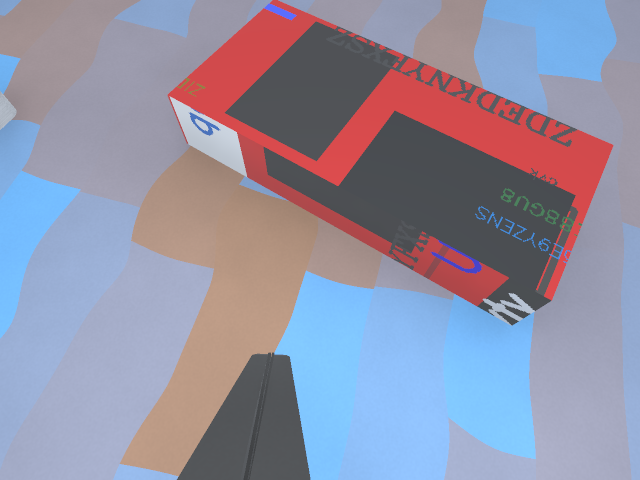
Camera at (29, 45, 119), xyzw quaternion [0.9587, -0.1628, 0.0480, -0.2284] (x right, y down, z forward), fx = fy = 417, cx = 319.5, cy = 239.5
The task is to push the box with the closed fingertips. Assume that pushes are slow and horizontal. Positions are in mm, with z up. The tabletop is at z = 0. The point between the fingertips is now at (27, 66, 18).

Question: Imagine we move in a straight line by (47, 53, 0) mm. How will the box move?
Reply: It slides along with almost no turn.

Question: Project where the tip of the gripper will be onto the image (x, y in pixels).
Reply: (369, 143)

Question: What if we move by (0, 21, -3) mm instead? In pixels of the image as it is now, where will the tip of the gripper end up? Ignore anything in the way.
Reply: (251, 287)
